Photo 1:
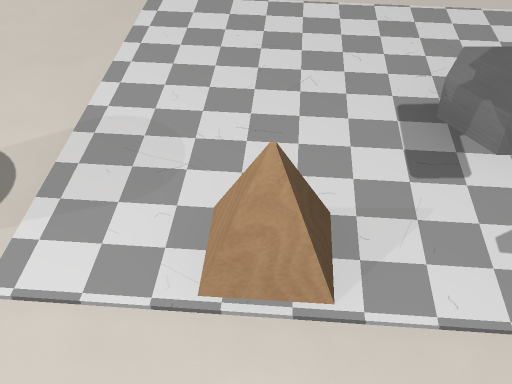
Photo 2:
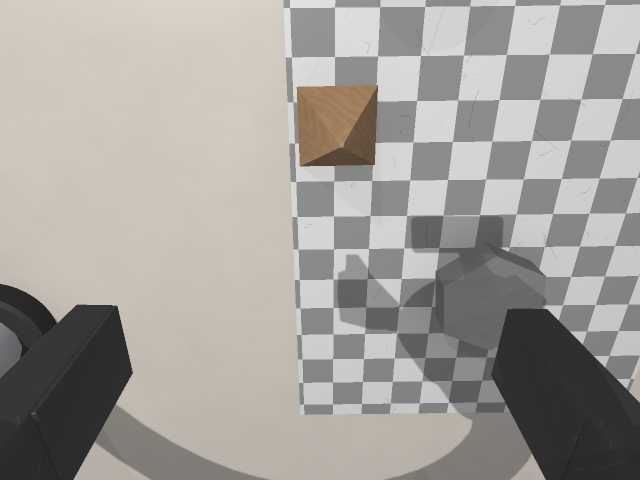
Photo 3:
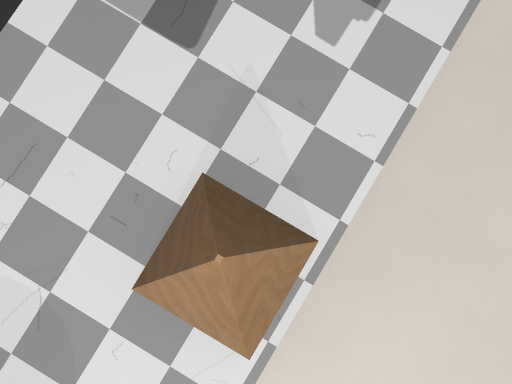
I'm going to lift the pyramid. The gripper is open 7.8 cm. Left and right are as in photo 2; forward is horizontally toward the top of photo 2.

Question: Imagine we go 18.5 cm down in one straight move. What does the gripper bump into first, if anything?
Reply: Nothing
